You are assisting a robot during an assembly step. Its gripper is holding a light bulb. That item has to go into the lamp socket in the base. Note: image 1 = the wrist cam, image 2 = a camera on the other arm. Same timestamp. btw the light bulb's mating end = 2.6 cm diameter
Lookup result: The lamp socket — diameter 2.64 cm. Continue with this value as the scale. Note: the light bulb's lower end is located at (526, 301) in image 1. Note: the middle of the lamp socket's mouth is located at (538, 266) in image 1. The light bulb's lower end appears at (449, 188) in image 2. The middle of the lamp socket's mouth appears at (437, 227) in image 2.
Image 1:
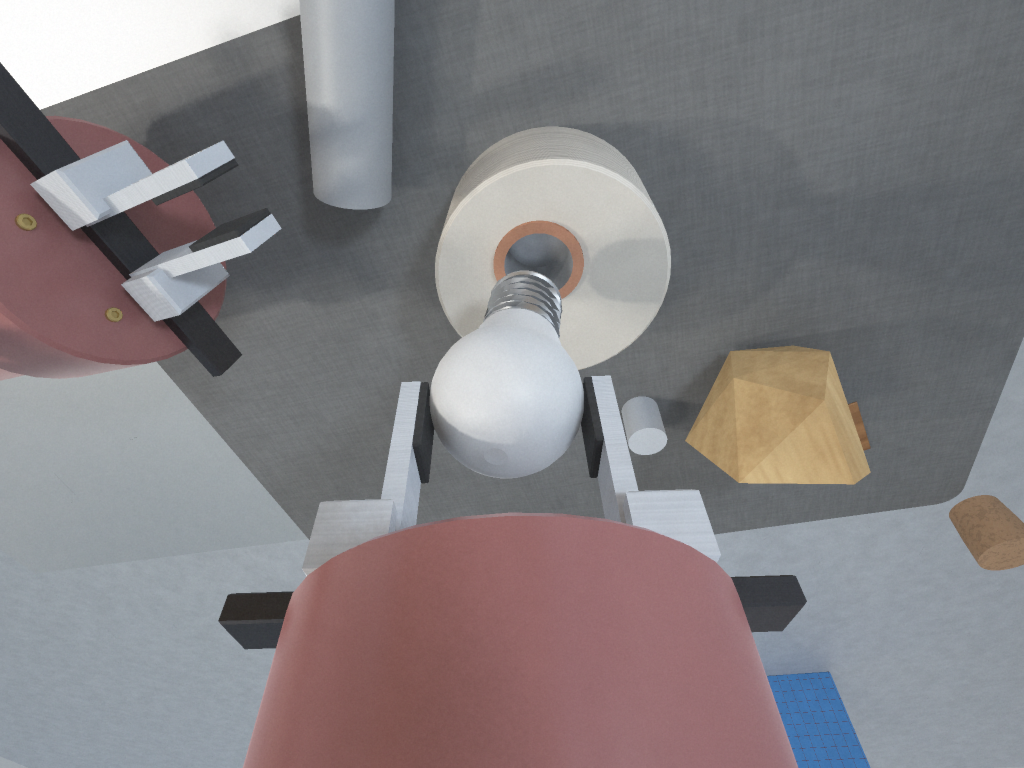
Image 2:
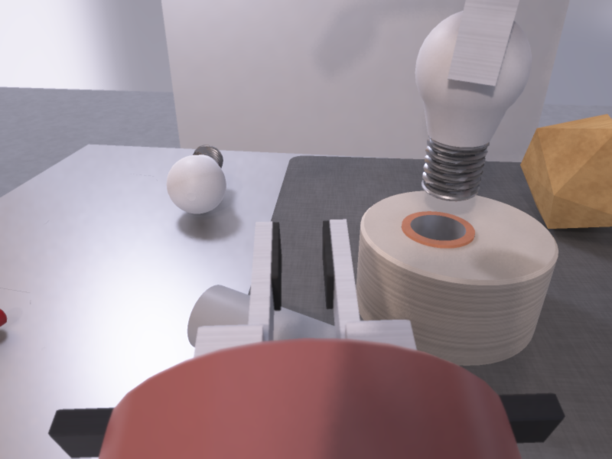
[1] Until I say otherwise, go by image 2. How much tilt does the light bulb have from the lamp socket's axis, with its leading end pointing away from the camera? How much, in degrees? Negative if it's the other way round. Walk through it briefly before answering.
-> Leading end at (449, 188)
30 mm back along its center line: (460, 125)
If it were straight, that would be at (460, 123)
The difference has a component of 2.0 px closer to the camera
At about 0.64 px/mm, that's 2.0 / 0.64 = 3.1 mm
Its back end leans asin(3.1 / 30) = 6° that way, so its leading end points farther from the camera
So: 6
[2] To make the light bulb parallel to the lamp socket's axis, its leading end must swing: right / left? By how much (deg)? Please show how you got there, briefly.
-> Leading end at (449, 188)
30 mm back along its center line: (460, 125)
If it were straight, that would be at (460, 123)
The difference has a component of 0.9 px right
At about 2.48 px/mm, that's 0.9 / 2.48 = 0.4 mm
Its back end leans asin(0.4 / 30) = 1° that way, so its leading end points left
So: Right, 1°
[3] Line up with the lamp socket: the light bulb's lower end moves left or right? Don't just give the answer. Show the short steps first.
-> Leading end at (449, 188), lamp socket at (437, 227)
Gap along the axis ≈ 23.1 mm
Pushed straight in, it lands at (441, 232)
Its miss has a component of 4.7 px right
Scale that way ≈ 2.15 px/mm
Offset = 4.7 / 2.15 = 2.2 mm
So: Left
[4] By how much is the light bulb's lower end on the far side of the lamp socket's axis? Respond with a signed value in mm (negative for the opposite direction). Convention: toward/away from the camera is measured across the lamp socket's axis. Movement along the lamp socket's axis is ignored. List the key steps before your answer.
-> Image 2: leading end at (449, 188), lamp socket at (437, 227)
Image 1: leading end at (526, 301), lamp socket at (538, 266)
Let g be the gap along the axis, d the offset away from image 2's camera, and s the offset to the right in image 2
s ≈ 2.2 mm
In image 2 it looks 18.4 mm out along the axis: 0.89 g + 0.46 d = 18.4
In image 1 it looks -4.7 mm across the axis (right is positive): 1.0 d - 0.04 s = -4.7
Solving: g = 23.1 mm, d = -4.6 mm
So: -4.6
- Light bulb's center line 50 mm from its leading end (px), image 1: (508, 392)
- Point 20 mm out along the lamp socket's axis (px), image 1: (539, 291)
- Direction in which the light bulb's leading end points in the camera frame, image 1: [0.13, -0.64, 0.76]
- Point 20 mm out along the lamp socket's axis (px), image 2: (443, 189)
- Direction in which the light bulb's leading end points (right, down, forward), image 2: [0.02, 0.82, 0.57]
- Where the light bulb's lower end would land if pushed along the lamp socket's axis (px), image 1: (526, 271)
